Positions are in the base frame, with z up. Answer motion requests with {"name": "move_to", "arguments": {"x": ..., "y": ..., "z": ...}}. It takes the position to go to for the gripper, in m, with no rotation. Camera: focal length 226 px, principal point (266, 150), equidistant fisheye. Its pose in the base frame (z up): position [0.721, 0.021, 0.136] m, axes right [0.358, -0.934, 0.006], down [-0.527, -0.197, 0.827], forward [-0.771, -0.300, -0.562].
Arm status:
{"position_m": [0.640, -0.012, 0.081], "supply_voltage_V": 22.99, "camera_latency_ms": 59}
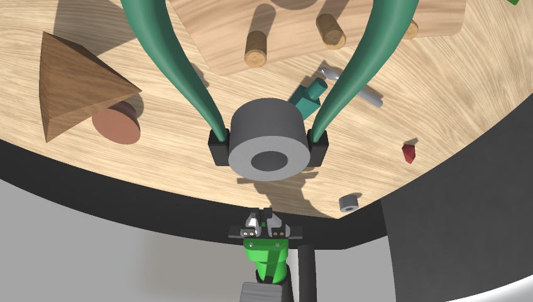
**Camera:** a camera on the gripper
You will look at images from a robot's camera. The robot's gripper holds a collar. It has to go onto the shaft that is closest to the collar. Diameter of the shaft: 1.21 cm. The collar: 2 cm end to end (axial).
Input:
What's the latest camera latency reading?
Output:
59 ms
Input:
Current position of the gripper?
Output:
[0.640, -0.012, 0.081]
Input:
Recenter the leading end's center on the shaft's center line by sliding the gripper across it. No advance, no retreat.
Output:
{"name": "move_to", "arguments": {"x": 0.647, "y": -0.003, "z": 0.081}}
